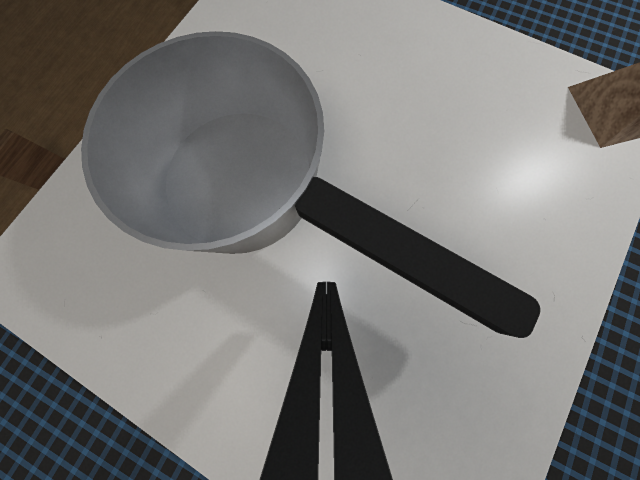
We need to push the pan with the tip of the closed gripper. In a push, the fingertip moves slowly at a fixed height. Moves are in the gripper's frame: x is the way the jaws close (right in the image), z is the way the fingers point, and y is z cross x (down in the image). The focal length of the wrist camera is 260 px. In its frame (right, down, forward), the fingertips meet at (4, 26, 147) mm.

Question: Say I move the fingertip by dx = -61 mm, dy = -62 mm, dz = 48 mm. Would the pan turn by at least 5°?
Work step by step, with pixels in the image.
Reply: The push goes from (326, 285) to (231, 160).
In the image, it goes mostly up.
The center of mass is at (237, 169). Projected to the push's height, it's at (227, 155).
The push's line passes through the center of mass.
Pushing up, through the center of mass, slides it with almost no turn.
Answer: No.

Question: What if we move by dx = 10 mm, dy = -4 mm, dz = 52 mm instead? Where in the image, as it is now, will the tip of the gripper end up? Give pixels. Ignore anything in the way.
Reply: (339, 239)

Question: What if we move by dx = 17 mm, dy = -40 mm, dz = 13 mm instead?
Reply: (357, 211)
